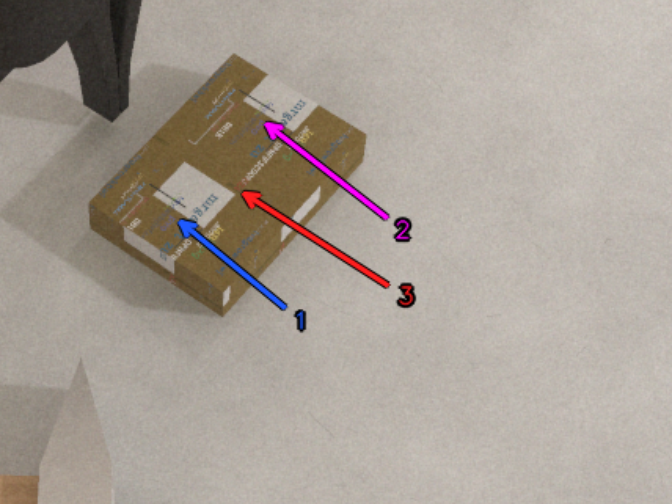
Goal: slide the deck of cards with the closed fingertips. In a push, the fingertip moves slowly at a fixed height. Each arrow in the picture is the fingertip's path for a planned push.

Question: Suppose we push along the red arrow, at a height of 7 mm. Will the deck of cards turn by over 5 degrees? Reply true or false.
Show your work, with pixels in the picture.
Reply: The push goes from (386, 284) to (244, 193).
In the picture, it goes mostly left.
The center of mass is at (228, 181).
The push's line passes through the center of mass.
Pushing left, through the center of mass, slides it with almost no turn.
Answer: false
